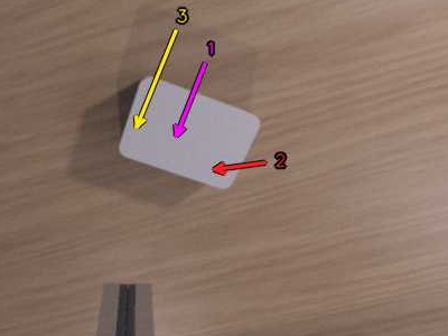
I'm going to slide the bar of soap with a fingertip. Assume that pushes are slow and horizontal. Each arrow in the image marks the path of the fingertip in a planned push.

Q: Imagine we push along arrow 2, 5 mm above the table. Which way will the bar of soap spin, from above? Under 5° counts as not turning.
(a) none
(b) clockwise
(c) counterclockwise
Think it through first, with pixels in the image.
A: The push goes from [264, 162] to [214, 169].
In the image, it goes mostly left.
The center of mass is at [186, 132].
The push's line passes below the center of mass.
Pushing left, below the center of mass, turns it clockwise.
Answer: b
